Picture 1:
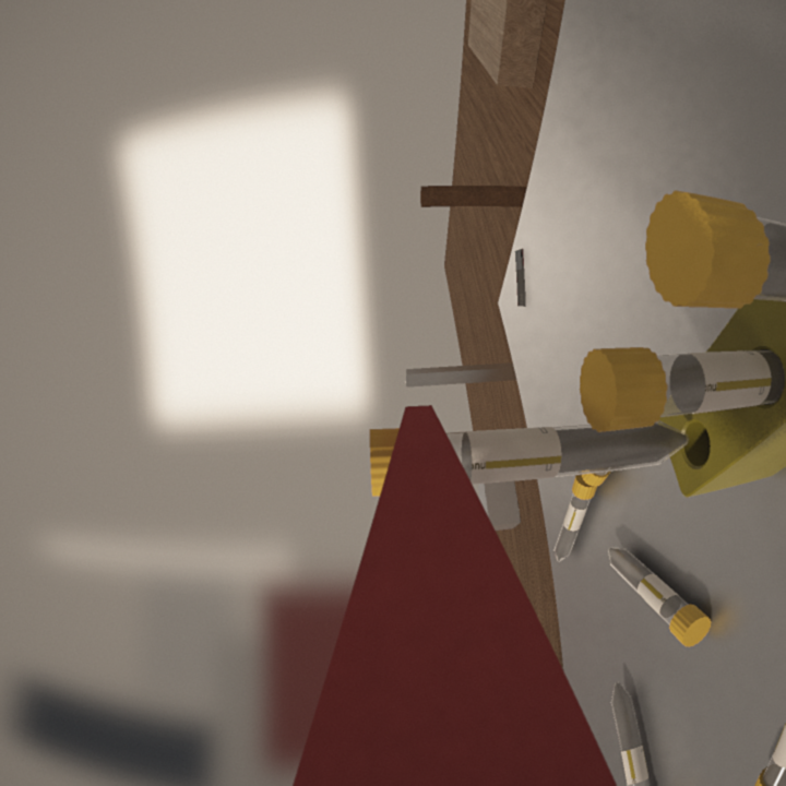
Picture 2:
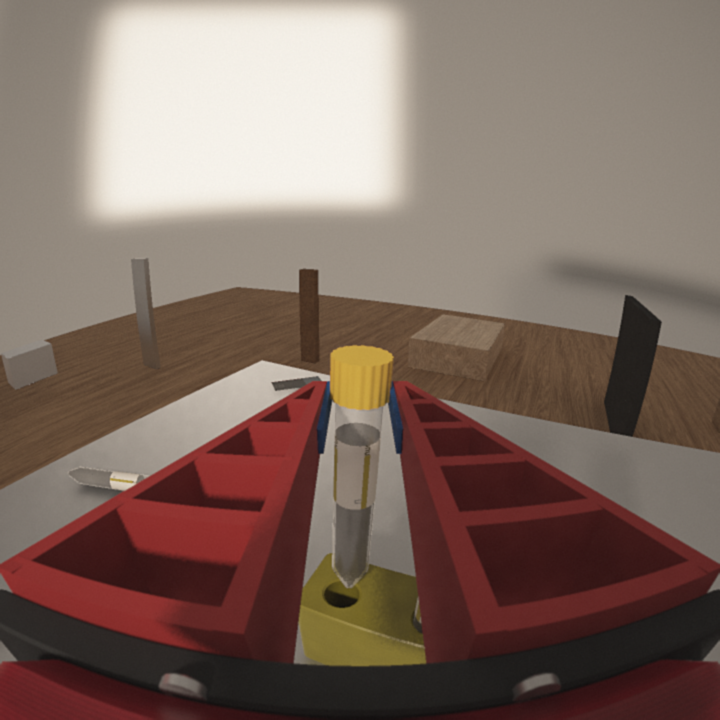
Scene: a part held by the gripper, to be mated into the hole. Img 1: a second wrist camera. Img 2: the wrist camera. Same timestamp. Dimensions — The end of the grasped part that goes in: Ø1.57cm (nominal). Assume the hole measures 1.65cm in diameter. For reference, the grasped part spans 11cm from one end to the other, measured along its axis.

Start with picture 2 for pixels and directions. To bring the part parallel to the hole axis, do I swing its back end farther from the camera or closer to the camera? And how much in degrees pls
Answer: 0.1 degrees farther
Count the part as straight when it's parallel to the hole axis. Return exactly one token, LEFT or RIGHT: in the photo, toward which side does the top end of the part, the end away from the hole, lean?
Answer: RIGHT
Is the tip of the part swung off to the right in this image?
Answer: No.
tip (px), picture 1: [685, 438]
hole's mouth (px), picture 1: [694, 444]
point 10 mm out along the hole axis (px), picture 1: [674, 447]
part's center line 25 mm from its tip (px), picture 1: [629, 444]
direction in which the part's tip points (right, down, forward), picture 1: [1.00, -0.04, 0.03]
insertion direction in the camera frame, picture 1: [1.00, -0.07, 0.01]
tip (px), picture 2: [349, 584]
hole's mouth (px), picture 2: [341, 592]
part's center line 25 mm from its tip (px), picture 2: [351, 549]
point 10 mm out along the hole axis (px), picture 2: [341, 580]
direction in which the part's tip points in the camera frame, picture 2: [-0.05, 0.94, 0.34]
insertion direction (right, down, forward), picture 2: [-0.02, 0.94, 0.34]
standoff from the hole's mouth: 6.1 mm
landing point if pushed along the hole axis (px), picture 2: [349, 592]
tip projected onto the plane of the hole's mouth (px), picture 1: [697, 436]
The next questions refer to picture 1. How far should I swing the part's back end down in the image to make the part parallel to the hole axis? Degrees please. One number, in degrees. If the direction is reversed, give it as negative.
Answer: +1.4
